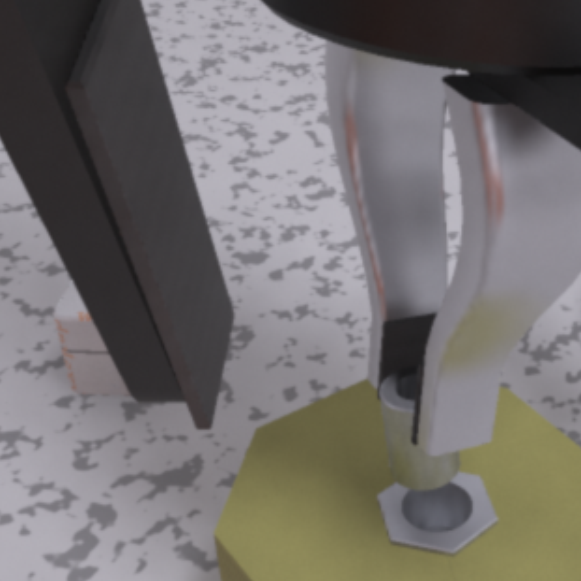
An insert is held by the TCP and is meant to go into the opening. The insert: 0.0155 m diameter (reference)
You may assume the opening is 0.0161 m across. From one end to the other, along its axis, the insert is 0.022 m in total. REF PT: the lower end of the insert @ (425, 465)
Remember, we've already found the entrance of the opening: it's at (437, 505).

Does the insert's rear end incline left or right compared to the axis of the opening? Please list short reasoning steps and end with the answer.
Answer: Lower end at (425, 465)
20 mm back along its center line: (417, 395)
If it were straight, that would be at (425, 397)
The difference has a component of 8.6 px left
At about 4.76 px/mm, that's 8.6 / 4.76 = 1.8 mm
Its rear end leans asin(1.8 / 20) = 5° that way, so its lower end points right
Answer: left
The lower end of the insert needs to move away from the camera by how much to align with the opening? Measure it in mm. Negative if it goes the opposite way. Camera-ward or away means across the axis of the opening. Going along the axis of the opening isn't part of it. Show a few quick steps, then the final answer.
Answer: Lower end at (425, 465), opening at (437, 505)
Gap along the axis ≈ 8.7 mm
Pushed straight in, it lands at (425, 494)
Its miss has a component of 11.8 px farther from the camera
Scale that way ≈ 3.2 px/mm
Offset = 11.8 / 3.2 = 3.7 mm
Answer: -3.7
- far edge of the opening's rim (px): (437, 480)
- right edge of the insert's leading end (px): (460, 463)
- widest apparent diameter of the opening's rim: 72 px
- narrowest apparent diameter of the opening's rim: 52 px
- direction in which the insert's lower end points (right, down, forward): [0.04, 0.81, 0.59]
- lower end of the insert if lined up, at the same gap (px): (437, 477)
